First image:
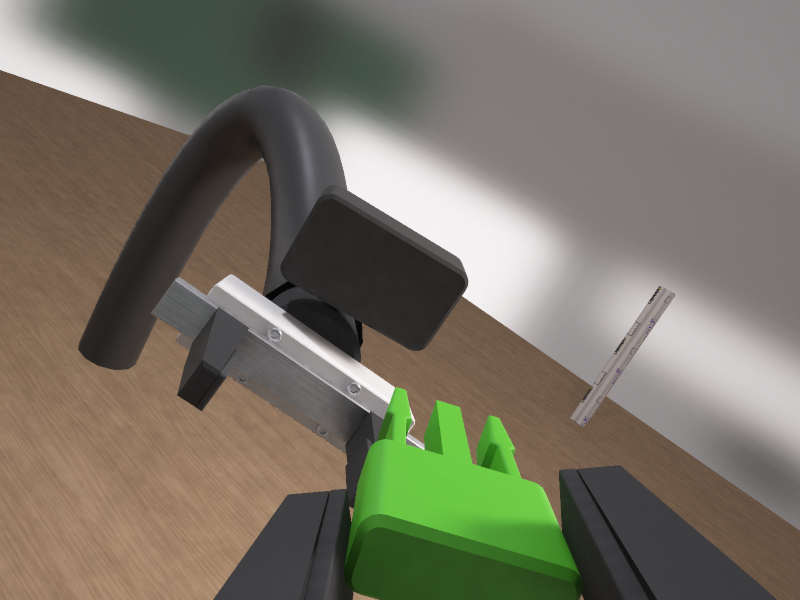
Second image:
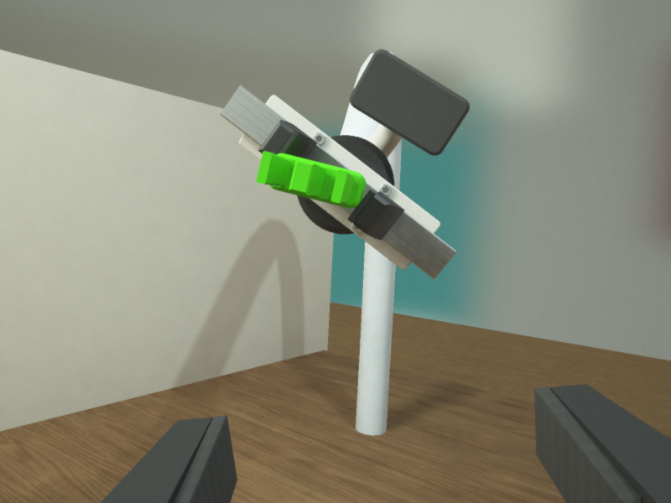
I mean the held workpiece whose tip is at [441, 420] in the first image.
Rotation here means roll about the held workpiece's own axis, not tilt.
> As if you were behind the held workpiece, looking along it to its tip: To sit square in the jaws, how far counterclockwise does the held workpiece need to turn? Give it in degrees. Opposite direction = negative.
23
